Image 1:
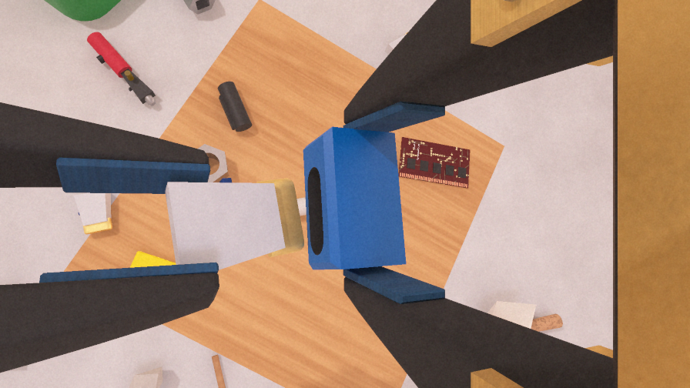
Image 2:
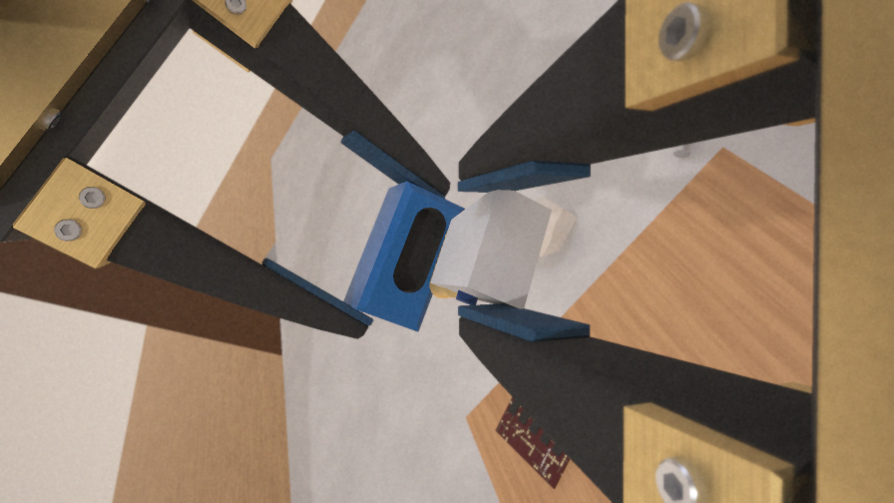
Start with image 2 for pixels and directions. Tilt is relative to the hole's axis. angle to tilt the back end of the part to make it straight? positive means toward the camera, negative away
+3°

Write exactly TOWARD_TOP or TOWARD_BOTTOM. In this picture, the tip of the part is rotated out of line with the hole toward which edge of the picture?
TOWARD_BOTTOM

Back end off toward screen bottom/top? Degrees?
Toward screen top, 8°

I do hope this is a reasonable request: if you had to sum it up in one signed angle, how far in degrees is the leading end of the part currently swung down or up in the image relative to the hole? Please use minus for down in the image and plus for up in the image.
-8°

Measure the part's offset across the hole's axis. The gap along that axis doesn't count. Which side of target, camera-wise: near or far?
Far.

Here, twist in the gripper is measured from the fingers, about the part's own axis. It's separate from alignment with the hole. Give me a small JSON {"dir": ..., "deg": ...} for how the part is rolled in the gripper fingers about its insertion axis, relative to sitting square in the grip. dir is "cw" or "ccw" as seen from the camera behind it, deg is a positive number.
{"dir": "cw", "deg": 23}

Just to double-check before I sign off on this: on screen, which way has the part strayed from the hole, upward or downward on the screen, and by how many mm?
Downward, 2.3 mm

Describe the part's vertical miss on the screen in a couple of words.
Too far down
